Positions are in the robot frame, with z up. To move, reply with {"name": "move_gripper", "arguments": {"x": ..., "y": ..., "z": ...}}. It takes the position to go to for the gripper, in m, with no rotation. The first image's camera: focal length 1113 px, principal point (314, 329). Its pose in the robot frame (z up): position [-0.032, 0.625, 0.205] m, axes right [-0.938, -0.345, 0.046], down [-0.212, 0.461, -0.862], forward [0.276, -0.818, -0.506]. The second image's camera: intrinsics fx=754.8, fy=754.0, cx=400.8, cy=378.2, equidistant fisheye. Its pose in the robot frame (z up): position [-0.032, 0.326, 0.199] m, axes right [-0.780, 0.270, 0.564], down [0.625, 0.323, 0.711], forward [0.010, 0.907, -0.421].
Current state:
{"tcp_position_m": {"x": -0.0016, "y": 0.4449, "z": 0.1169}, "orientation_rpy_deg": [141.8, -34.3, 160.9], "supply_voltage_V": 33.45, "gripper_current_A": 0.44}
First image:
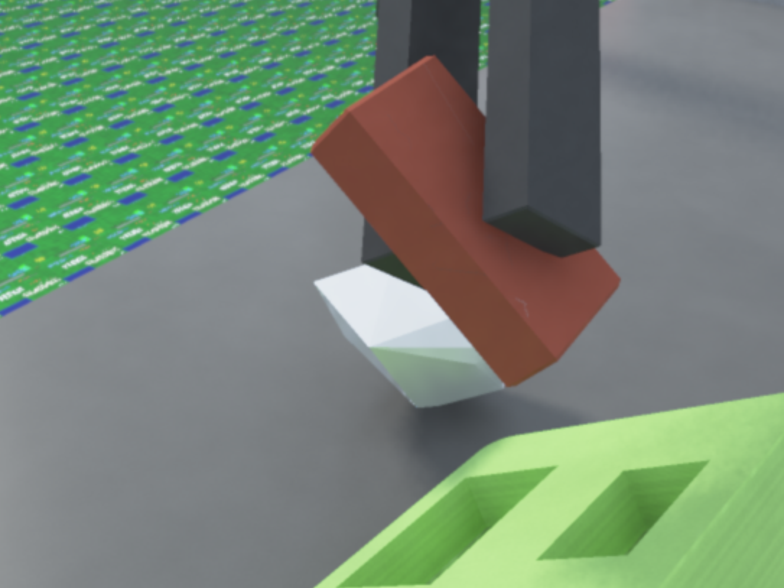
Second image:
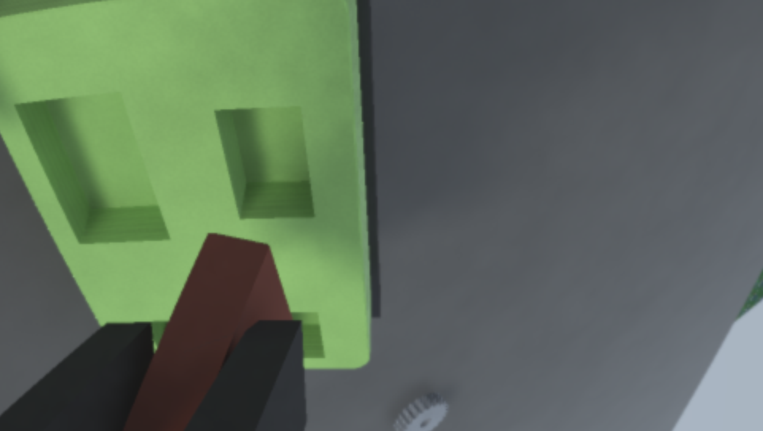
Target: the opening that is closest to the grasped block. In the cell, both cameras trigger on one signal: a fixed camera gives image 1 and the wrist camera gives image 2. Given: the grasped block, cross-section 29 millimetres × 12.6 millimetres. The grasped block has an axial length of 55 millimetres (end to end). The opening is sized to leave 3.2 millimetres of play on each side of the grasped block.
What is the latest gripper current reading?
0.44 A

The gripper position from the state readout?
{"x": -0.0016, "y": 0.4449, "z": 0.1169}

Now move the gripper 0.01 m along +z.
{"name": "move_gripper", "arguments": {"x": -0.0016, "y": 0.4449, "z": 0.1269}}
